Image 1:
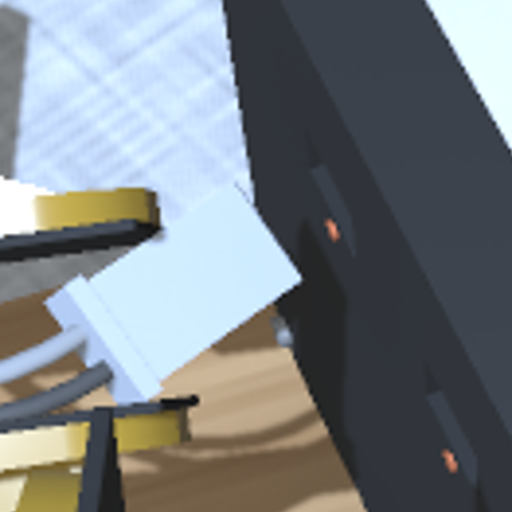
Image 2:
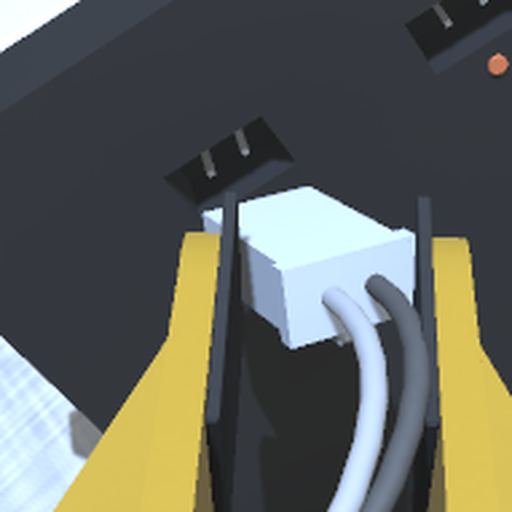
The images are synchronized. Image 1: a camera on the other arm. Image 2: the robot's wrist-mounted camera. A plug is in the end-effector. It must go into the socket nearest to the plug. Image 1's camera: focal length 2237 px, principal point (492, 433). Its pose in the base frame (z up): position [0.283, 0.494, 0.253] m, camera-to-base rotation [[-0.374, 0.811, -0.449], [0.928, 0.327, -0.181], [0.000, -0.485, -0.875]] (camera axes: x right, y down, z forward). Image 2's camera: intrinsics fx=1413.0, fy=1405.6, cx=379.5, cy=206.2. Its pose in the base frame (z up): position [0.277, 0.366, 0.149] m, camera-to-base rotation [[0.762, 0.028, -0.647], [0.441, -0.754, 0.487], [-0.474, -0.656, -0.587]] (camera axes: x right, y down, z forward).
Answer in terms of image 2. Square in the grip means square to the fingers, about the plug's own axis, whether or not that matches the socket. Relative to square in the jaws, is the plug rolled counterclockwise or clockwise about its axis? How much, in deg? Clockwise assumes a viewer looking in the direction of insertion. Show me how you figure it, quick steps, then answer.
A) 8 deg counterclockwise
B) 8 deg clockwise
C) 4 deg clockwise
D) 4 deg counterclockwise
Across its tip, its midline runs from (255, 198) to (263, 261)
Square in the fingers, that would run from (259, 197) to (259, 262)
So it's rolled about 8° counterclockwise
=> A
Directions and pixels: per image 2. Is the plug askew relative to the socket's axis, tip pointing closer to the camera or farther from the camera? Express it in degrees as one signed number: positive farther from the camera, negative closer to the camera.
13
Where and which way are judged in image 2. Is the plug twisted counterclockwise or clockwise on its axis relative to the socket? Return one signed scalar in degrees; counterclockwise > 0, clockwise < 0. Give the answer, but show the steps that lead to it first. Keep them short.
Across its tip, its midline runs from (255, 198) to (263, 261)
Matched to the socket, that would run from (240, 206) to (278, 253)
So it's rolled about 30° clockwise
=> -30
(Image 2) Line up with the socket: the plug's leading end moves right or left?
left
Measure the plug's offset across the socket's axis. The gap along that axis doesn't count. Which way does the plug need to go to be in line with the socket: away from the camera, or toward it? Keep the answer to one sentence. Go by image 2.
It needs to go toward the camera.
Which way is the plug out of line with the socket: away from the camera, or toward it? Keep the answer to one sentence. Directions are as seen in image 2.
It is out of line away from the camera.
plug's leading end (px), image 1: (258, 237)
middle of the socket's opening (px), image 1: (330, 192)
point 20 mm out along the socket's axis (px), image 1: (136, 265)
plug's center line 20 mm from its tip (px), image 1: (98, 348)
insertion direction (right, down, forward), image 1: [0.91, -0.37, 0.20]
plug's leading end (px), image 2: (259, 230)
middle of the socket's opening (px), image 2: (230, 170)
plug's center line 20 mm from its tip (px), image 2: (351, 289)
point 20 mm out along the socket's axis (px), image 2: (267, 284)
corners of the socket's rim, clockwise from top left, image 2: (163, 177), (260, 115), (296, 163), (201, 223)
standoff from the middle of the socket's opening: 7.7 mm
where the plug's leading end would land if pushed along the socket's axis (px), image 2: (245, 189)
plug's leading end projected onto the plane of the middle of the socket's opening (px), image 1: (332, 210)
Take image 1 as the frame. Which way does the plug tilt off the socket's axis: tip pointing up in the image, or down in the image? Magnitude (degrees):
up, 13 deg
